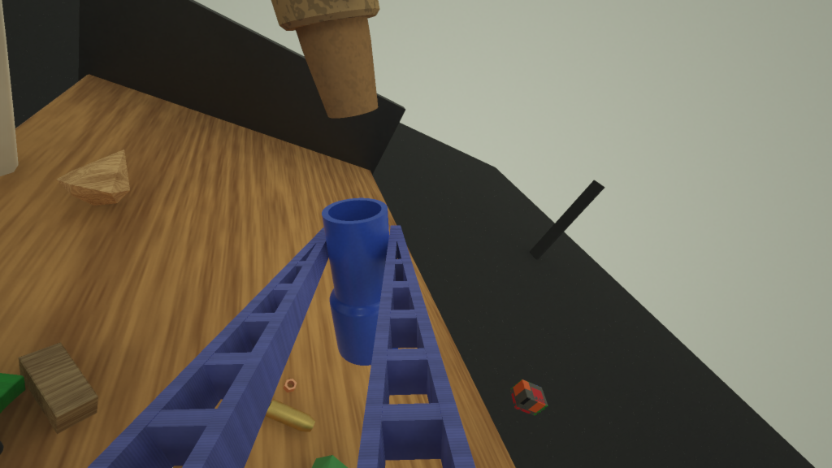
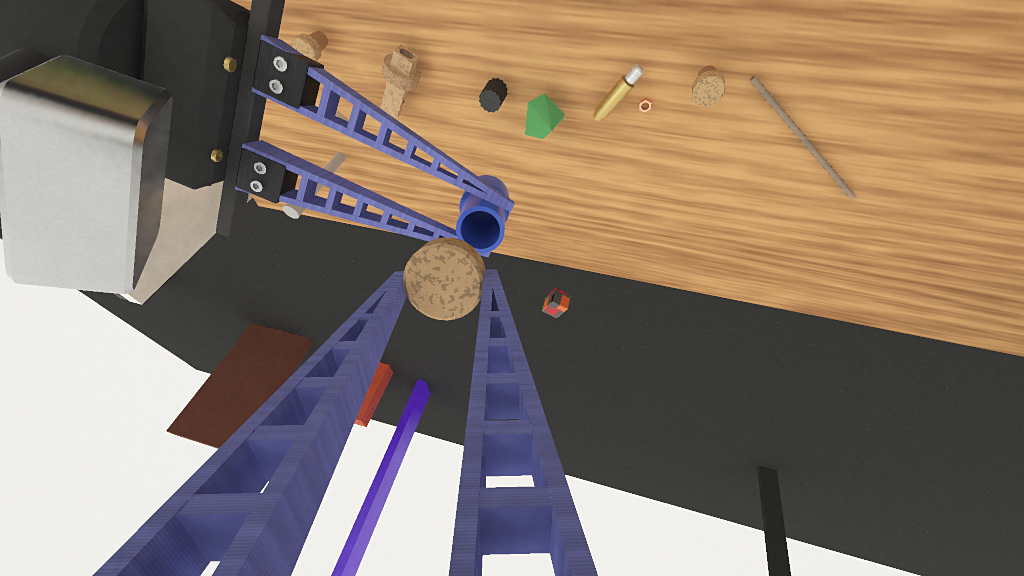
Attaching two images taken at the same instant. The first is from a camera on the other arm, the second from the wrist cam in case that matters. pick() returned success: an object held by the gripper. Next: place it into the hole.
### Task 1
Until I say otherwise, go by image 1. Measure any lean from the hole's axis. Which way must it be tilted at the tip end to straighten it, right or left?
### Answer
left
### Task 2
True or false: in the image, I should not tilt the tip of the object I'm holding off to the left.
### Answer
False
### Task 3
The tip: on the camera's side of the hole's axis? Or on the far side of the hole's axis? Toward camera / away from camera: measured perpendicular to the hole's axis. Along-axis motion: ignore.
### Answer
Camera's side
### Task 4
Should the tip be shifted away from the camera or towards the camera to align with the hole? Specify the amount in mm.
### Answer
Away, 6 mm
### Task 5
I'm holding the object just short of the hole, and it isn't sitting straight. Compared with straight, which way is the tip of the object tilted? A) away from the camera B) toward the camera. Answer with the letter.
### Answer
A
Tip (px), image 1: (353, 111)
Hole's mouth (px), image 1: (355, 209)
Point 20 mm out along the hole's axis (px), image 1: (348, 146)
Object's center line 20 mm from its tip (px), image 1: (330, 19)
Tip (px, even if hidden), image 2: (458, 258)
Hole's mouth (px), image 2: (480, 230)
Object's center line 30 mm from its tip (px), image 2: (443, 283)
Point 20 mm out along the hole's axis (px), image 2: (477, 246)
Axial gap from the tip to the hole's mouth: 30 mm
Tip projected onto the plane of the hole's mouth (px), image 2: (466, 232)
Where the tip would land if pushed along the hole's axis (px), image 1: (363, 216)
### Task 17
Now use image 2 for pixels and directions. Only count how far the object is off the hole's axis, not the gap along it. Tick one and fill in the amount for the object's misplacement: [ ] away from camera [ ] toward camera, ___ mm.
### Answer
Away from camera, 2 mm
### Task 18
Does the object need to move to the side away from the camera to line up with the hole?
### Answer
No
